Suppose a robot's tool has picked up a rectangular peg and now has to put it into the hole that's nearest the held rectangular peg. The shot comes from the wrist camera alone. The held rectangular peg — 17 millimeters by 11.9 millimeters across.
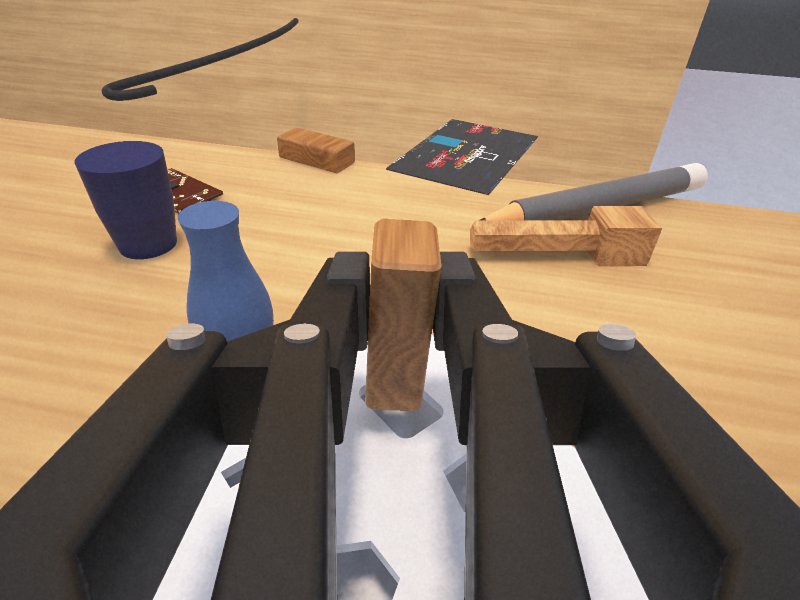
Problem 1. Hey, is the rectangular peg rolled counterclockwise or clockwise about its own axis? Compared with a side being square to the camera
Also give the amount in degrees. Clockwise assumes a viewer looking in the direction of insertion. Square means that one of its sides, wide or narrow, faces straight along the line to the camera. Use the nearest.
3° counterclockwise
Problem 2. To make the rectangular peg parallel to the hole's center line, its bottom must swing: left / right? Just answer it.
Right
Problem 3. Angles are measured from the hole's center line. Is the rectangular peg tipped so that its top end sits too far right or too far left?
right
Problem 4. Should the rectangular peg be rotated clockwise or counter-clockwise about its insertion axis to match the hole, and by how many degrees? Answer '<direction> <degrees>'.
counter-clockwise 39
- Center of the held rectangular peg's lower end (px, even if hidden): [393, 383]
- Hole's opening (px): [400, 401]
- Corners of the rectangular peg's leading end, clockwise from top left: [371, 357], [416, 360], [417, 411], [368, 408]
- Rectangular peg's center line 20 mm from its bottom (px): [400, 311]
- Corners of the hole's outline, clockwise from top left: [354, 391], [397, 366], [448, 412], [404, 442]
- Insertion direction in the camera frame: [-0.03, 0.78, 0.62]
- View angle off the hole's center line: 40°
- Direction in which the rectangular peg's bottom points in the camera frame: [-0.07, 0.80, 0.60]
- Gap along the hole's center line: 6.1 mm
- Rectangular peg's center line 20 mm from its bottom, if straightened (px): [396, 313]
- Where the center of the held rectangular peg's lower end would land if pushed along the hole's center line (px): [392, 401]
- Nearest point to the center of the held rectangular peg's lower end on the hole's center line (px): [401, 383]
